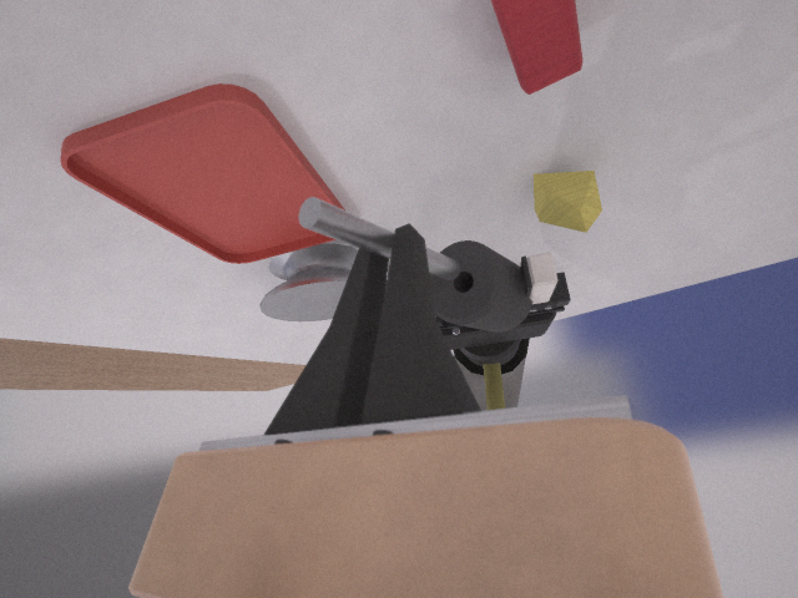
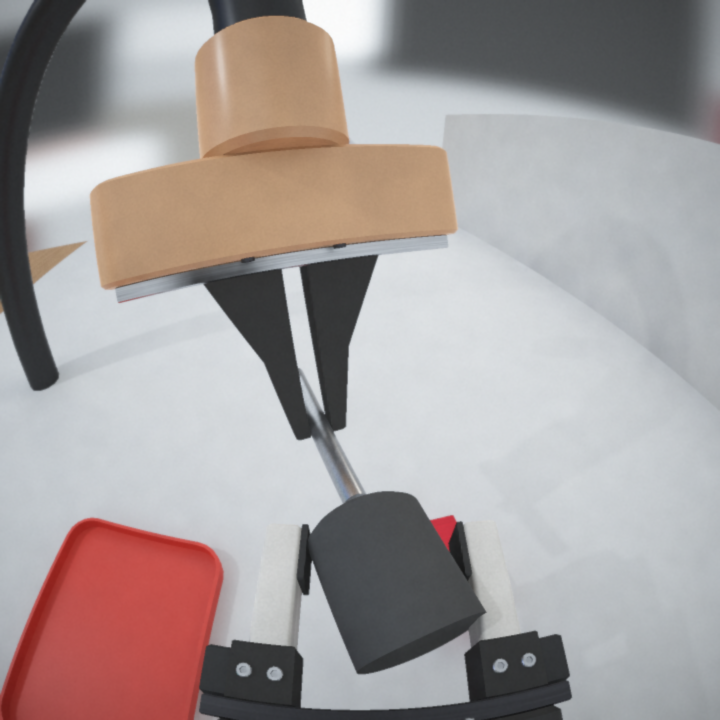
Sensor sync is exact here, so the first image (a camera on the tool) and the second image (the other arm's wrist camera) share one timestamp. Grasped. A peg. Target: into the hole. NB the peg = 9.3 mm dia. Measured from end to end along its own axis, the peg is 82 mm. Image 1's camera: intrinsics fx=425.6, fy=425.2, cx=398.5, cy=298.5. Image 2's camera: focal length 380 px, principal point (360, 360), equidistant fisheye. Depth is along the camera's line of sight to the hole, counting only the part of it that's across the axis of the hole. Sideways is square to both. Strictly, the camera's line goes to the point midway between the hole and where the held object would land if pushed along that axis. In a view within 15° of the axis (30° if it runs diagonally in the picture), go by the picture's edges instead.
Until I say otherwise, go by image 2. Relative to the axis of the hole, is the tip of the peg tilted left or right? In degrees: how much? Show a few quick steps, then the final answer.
Tip at (356, 501)
50 mm back along its center line: (313, 414)
If it were straight, that would be at (315, 412)
The difference has a component of 3.1 px left
At about 2.25 px/mm, that's 3.1 / 2.25 = 1.4 mm
Its tail end leans asin(1.4 / 50) = 2° that way, so its tip points right
Answer: 2 deg right
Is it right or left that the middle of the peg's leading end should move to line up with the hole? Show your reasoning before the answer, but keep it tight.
Tip at (356, 501), hole at (368, 520)
Gap along the axis ≈ 11.0 mm
Pushed straight in, it lands at (367, 526)
Its miss has a component of 2.6 px left
Scale that way ≈ 2.98 px/mm
Offset = 2.6 / 2.98 = 0.9 mm
Answer: Right
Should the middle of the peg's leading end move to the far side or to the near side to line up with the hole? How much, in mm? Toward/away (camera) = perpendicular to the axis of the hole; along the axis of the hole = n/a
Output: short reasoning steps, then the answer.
Image 2: tip at (356, 501), hole at (368, 520)
Image 1: tip at (450, 269), hole at (463, 281)
Let g be the gap along the axis, d the offset away from image 2's camera, and s the offset to the right in image 2
s ≈ -0.9 mm
In image 2 it looks 8.1 mm out along the axis: 0.88 g - 0.47 d = 8.1
In image 1 it looks -2.9 mm across the axis (down is positive): -0.93 d - 0.36 s = -2.9
Solving: g = 11.1 mm, d = 3.5 mm
Answer: 3.5 mm to the near side
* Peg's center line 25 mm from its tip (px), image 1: (419, 257)
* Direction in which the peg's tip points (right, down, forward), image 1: [0.59, 0.15, 0.79]
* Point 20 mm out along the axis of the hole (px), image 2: (347, 477)
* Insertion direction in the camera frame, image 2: [0.36, 0.54, -0.76]
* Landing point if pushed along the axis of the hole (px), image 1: (462, 274)
